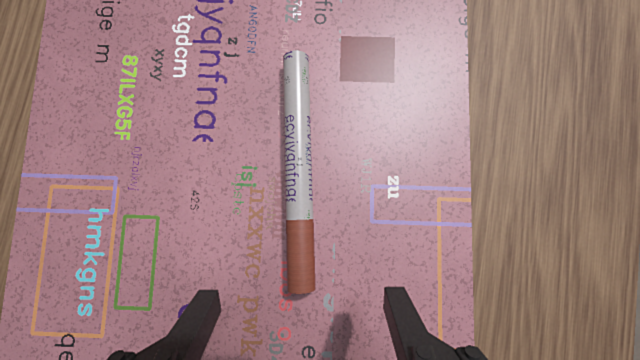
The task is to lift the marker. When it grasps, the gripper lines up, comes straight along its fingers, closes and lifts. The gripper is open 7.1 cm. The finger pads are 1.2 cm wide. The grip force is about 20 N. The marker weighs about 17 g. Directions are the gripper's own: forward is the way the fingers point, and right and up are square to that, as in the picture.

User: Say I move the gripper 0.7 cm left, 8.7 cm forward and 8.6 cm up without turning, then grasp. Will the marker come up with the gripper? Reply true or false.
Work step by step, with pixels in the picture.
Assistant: Open fingertips: (236, 88) and (350, 86)
Their height above the table: 0.6 cm
Way in: clear.
The fingers overlap it by 1.4 cm from their tips.
Width at the pads: 1.5 cm
Once gripped, the pads press on it head-on.
Weight: about 17 g
Center of mass: (298, 169)
The pads can hold that.
Answer: true
